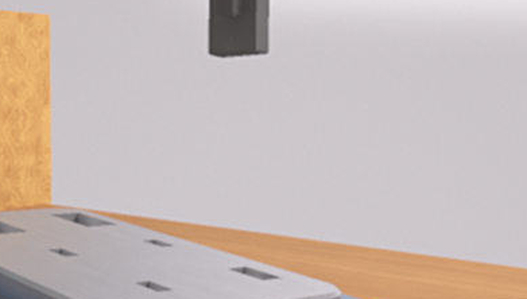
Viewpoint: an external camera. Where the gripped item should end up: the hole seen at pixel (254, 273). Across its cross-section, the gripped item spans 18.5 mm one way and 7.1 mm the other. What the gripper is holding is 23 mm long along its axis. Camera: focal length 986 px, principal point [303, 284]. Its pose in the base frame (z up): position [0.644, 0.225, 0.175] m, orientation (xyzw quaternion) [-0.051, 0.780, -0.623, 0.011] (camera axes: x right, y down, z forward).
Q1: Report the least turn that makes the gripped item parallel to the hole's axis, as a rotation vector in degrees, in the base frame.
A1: [-9, -2, 0]

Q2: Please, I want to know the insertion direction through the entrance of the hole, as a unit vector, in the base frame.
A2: [0.00, 0.00, -1.00]

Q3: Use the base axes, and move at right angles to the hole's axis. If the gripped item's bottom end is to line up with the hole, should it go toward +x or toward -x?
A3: -x

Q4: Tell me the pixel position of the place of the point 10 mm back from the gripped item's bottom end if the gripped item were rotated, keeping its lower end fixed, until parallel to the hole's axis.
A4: [239, 22]

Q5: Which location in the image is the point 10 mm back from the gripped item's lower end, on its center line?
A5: [238, 22]

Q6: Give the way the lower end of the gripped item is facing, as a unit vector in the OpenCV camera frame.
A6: [-0.02, 1.00, 0.07]

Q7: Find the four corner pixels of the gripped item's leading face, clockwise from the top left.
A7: [210, 55], [255, 51], [266, 54], [221, 57]

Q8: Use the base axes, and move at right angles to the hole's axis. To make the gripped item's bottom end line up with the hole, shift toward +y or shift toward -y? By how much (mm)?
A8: +y, 10.2 mm

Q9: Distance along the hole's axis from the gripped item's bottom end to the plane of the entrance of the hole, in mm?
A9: 68.3 mm

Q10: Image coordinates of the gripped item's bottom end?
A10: [238, 54]

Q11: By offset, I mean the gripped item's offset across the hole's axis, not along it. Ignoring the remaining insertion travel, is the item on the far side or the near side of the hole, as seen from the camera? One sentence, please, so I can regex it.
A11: It is on the far side.

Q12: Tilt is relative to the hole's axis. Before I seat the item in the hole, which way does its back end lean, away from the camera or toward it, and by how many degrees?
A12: Away from the camera, by 9 degrees.

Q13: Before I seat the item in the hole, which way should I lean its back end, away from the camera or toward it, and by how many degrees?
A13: Toward the camera, by 9 degrees.

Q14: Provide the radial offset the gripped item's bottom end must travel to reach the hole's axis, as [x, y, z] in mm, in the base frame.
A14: [-9.0, 10.2, 0.0]

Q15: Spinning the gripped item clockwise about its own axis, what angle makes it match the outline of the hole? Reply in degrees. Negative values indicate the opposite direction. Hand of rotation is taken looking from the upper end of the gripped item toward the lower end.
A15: 17

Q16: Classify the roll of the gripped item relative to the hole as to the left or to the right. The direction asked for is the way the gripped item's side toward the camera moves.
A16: Right

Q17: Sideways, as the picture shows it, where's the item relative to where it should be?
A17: Too far left

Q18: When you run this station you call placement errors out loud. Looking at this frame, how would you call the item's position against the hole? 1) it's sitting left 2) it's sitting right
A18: 1

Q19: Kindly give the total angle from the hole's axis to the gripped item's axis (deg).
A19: 9°
